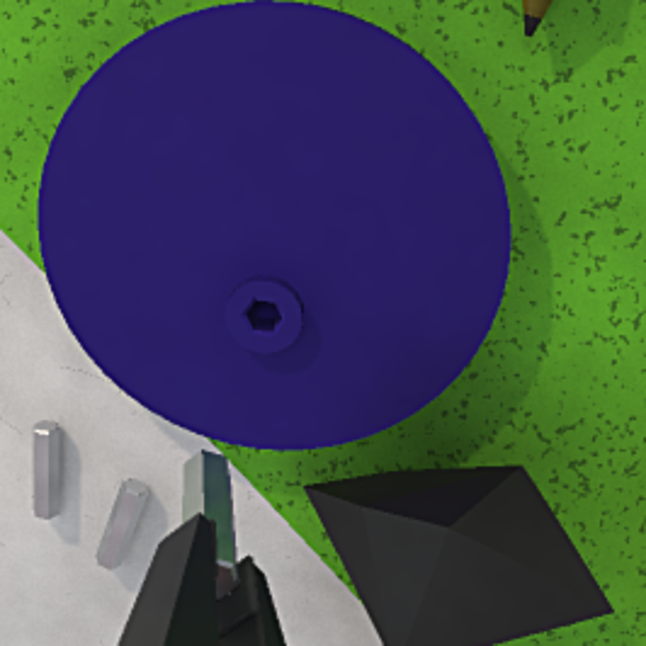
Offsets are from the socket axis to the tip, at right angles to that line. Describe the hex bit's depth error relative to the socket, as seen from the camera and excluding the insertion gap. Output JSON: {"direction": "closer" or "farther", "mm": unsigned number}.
{"direction": "closer", "mm": 2.9}
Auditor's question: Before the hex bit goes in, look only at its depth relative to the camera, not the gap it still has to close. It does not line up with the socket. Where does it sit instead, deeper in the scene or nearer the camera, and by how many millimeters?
Nearer the camera, 2.9 mm
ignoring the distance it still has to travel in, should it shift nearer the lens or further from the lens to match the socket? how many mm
further from the lens, 2.9 mm
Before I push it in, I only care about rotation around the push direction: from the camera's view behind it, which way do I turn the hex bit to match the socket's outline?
Counterclockwise
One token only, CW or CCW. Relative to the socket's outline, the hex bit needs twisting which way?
CCW
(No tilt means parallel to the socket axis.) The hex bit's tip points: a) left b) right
a
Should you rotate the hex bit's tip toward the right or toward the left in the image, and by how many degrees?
Toward the right, 11°
